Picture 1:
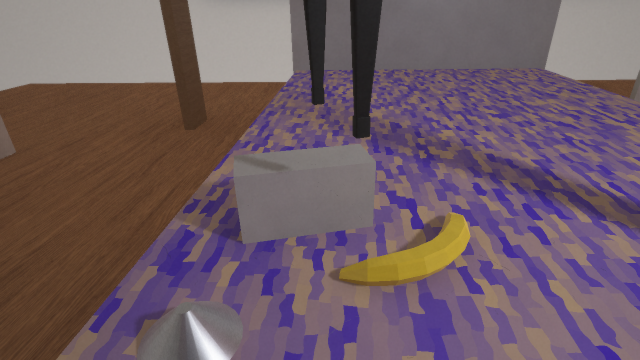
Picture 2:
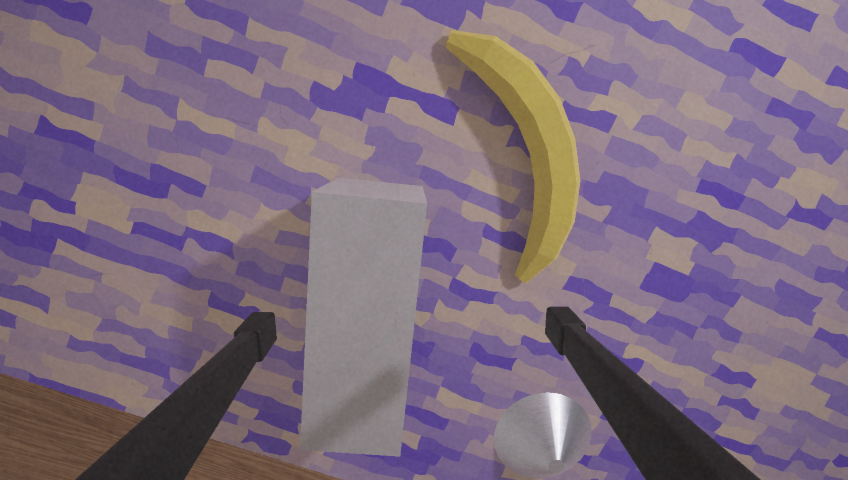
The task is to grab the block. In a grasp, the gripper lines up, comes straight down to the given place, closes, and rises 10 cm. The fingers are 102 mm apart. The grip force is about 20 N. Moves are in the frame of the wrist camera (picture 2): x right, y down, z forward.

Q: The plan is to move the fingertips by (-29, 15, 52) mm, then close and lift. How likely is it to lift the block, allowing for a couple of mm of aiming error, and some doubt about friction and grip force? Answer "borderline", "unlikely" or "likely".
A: borderline
